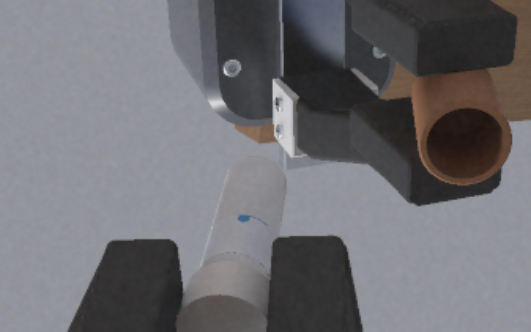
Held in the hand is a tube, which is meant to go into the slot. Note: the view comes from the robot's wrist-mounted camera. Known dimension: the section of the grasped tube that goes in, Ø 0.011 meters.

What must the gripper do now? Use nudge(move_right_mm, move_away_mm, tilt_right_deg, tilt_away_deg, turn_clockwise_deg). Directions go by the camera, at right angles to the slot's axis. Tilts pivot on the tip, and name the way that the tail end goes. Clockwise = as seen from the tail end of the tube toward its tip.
nudge(36.8, -7.5, -1, -1, 0)
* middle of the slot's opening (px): (465, 144)
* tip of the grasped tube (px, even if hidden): (256, 180)
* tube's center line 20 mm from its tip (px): (244, 238)
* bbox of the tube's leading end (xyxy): [229, 156, 284, 204]
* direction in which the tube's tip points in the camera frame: [0.04, -0.50, 0.86]
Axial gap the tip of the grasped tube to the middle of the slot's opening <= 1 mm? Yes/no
yes
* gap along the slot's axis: 0.4 mm
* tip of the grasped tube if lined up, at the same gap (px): (465, 145)
